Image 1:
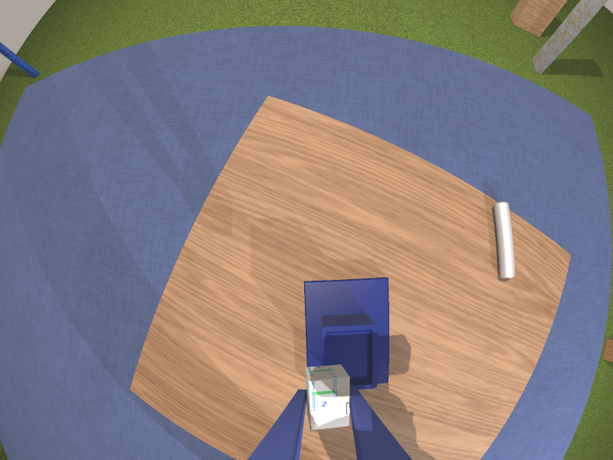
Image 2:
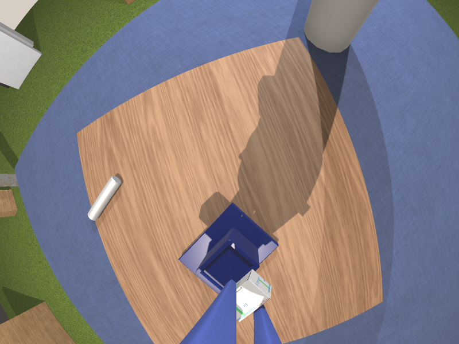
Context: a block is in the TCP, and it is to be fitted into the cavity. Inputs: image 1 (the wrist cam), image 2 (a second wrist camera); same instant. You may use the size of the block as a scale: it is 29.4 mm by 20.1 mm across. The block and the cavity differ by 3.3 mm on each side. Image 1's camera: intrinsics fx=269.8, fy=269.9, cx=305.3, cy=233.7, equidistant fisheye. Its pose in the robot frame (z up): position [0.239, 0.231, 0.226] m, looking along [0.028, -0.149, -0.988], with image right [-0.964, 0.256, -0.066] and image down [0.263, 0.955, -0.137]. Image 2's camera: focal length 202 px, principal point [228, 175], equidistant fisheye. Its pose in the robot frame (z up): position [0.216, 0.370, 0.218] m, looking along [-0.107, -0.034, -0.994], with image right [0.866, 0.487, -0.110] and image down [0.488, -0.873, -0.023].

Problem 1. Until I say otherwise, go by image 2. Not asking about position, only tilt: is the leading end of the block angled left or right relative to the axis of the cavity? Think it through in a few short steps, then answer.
Leading end at [248, 289]
20 mm back along its center line: [243, 301]
If it were straight, that would be at [247, 304]
The difference has a component of 4.0 px left
At about 1.5 px/mm, that's 4.0 / 1.5 = 2.7 mm
Its back end leans asin(2.7 / 20) = 8° that way, so its leading end points right
Answer: Right
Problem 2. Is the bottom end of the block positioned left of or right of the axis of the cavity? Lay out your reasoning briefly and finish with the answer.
Leading end at [248, 289], cavity at [226, 270]
Gap along the axis ≈ 24.5 mm
Pushed straight in, it lands at [248, 275]
Its miss has a component of 22.7 px right
Scale that way ≈ 1.16 px/mm
Offset = 22.7 / 1.16 = 19.6 mm
Answer: Right
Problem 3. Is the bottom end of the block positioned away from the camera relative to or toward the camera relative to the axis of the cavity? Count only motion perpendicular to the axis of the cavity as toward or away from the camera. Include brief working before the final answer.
Image 2: leading end at [248, 289], cavity at [226, 270]
Image 1: leading end at [323, 389], cavity at [350, 359]
Let g be the gap along the axis, d the offset away from image 2's camera, and s the offset to the right in image 2
s ≈ 19.6 mm
In image 2 it looks 10.6 mm out along the axis: 0.45 g + 0.89 d - 0.11 s = 10.6
In image 1 it looks 12.8 mm out along the axis: 0.33 g - 0.88 d + 0.33 s = 12.8
Solving: g = 24.4 mm, d = 2.0 mm
Answer: Away
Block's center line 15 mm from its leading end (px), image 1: [328, 400]
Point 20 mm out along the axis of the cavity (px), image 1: [353, 369]
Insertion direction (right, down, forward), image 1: [0.07, 0.14, 0.99]
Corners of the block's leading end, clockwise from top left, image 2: [225, 292], [252, 268], [271, 286], [244, 308]
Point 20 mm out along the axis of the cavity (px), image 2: [223, 280]
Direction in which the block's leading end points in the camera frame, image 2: [0.23, 0.12, 0.97]
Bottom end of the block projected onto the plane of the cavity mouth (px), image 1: [323, 373]
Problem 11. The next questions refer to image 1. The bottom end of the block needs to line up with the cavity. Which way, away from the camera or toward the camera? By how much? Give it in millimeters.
Toward, 7.7 mm
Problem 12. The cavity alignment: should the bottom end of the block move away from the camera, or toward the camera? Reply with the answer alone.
Toward
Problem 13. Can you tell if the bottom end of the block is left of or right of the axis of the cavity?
Left
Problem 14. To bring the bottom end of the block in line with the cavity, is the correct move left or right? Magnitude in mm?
Right, 18.2 mm
